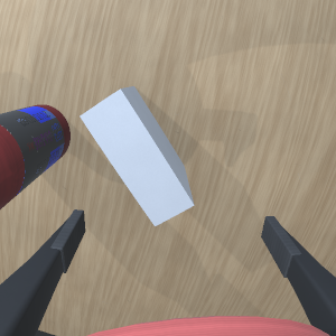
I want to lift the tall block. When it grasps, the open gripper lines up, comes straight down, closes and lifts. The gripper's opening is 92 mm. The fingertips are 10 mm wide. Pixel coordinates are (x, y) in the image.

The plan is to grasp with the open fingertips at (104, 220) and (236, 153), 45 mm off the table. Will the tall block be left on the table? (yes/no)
no
